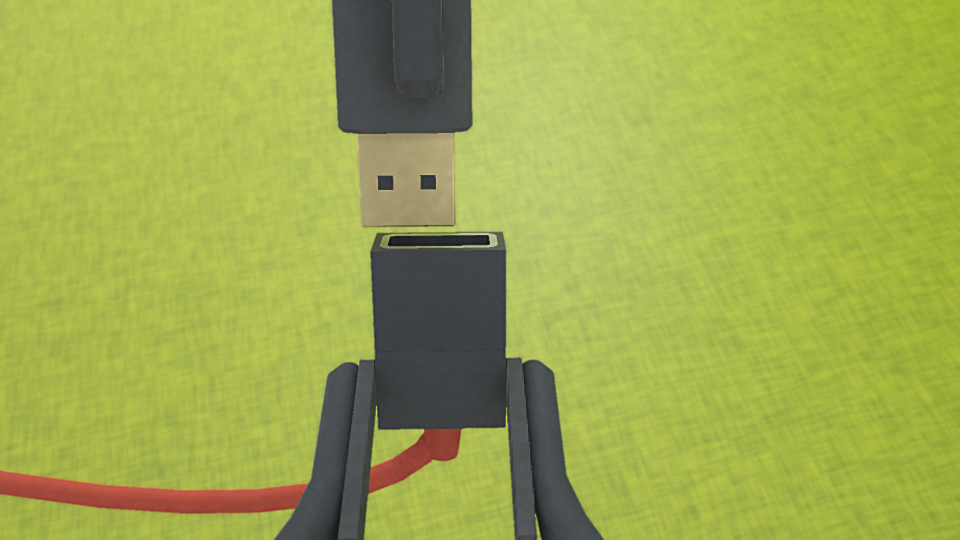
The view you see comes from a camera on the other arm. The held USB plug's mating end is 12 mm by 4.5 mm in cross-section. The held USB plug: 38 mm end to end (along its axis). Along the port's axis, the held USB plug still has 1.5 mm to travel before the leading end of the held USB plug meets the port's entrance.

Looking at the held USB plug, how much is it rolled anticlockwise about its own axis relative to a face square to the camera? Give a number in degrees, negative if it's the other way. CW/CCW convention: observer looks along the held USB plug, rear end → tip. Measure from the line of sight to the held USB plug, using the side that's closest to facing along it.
-4
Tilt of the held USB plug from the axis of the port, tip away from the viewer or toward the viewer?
toward
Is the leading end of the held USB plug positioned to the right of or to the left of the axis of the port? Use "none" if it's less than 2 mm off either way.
left
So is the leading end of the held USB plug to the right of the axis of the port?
no
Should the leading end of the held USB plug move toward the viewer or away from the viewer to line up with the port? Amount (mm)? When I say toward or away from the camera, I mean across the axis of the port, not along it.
toward, 3.4 mm
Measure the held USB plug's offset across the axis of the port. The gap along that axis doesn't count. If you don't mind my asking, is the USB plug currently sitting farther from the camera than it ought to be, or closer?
farther
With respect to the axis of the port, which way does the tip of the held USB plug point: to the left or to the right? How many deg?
0°
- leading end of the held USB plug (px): (409, 223)
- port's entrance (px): (439, 240)
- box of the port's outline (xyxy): [387, 235, 490, 246]
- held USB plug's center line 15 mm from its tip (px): (405, 105)
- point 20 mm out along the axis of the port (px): (436, 78)
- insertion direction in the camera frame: [0.00, 0.96, 0.29]
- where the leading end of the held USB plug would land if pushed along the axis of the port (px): (409, 234)
